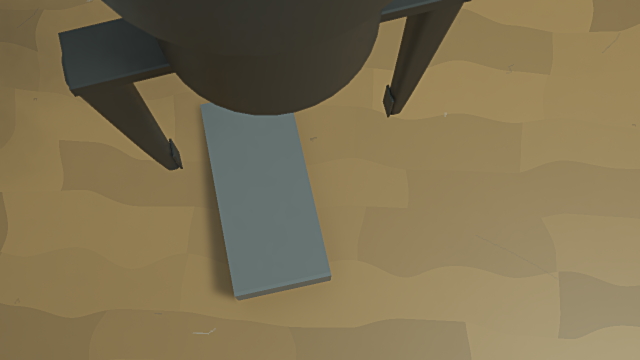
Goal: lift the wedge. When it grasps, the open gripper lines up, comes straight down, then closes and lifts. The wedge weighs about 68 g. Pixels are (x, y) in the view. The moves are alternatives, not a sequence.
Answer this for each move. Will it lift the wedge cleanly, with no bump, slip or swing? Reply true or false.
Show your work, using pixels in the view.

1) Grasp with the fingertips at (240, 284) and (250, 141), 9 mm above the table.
Way in: a finger hits the wedge at (241, 289).
Answer: false

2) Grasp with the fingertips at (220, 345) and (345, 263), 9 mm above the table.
Way in: clear.
The fingers overlap it by 13 mm from their tips.
They meet a corner or a slope.
That's too steep for friction to hold.
Answer: false

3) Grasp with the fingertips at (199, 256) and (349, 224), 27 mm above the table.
Way in: clear.
Between the pads: nothing. They close 7 mm short of it.
Answer: false
